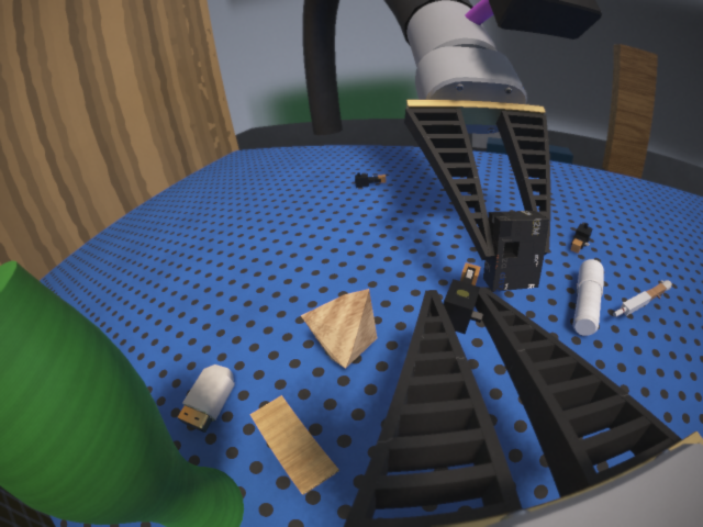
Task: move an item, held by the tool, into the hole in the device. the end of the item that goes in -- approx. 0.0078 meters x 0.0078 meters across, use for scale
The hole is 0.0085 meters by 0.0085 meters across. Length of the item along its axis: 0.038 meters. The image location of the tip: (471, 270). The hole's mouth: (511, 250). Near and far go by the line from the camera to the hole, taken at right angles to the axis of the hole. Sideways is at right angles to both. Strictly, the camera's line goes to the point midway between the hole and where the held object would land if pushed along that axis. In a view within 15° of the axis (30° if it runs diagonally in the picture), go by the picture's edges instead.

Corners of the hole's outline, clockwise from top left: (505, 242), (519, 242), (517, 257), (503, 258)
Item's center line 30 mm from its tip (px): (459, 306)
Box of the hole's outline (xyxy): [503, 242, 519, 258]
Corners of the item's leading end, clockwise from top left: (465, 262), (480, 266), (477, 279), (462, 275)
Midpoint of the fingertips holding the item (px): (455, 295)
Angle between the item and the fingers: 28.2°
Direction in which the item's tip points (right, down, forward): [0.48, -0.49, 0.73]
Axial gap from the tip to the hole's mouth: 3.6 mm
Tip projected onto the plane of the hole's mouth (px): (469, 267)
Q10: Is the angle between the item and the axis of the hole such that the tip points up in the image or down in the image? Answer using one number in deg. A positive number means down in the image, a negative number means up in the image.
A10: -23.9
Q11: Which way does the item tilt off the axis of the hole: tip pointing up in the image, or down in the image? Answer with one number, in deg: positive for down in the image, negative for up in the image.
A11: -23.9
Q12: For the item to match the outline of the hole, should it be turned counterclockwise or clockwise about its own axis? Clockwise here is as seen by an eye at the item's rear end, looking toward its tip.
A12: Counterclockwise
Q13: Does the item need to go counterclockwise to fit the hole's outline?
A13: Yes
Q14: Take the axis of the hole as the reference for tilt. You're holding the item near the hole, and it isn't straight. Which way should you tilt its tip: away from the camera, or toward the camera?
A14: toward
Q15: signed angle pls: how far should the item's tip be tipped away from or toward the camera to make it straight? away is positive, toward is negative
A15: -15.4°
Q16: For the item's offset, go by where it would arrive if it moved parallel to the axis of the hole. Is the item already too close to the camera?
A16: Yes
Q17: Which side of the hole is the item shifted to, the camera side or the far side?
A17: The camera side, 9.9 mm.
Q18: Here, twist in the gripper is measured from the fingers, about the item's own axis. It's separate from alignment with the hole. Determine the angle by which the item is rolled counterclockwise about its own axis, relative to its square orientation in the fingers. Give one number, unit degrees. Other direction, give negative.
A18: -4.9
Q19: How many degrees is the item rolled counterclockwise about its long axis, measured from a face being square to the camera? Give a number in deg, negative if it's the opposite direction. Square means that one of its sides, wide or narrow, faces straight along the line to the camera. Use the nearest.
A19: 3.1
